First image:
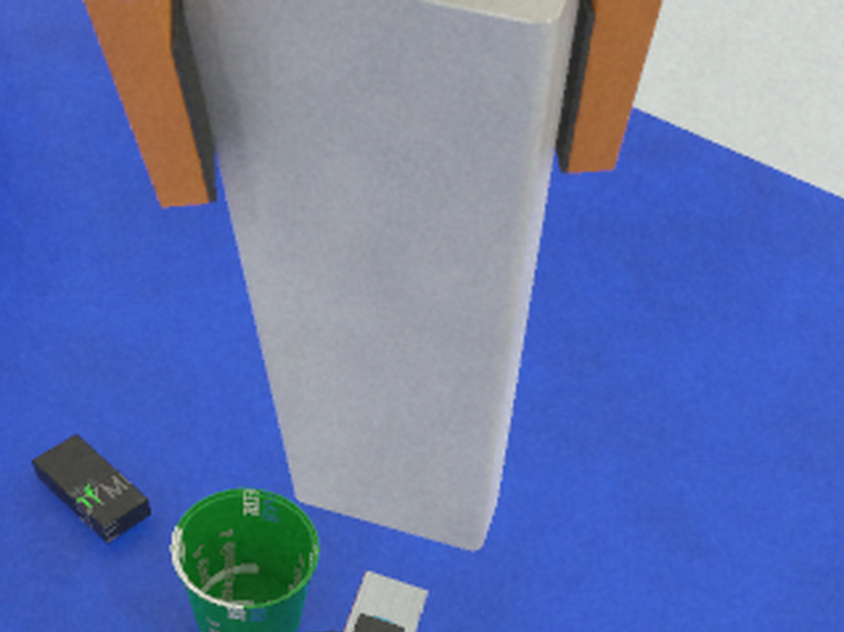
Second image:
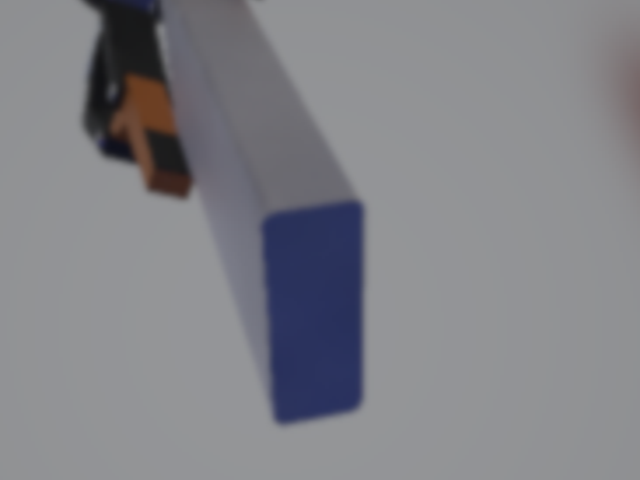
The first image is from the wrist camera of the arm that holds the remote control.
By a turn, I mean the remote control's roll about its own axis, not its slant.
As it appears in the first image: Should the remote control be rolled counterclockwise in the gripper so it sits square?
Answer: Yes
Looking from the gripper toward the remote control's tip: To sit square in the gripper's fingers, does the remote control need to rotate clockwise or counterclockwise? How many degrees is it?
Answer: Counterclockwise, 24.2°
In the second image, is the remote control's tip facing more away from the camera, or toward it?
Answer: Toward
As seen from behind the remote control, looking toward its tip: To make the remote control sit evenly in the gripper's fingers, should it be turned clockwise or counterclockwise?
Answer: Counterclockwise
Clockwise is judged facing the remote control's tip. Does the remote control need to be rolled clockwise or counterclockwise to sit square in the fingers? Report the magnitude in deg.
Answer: Clockwise, 24.2°
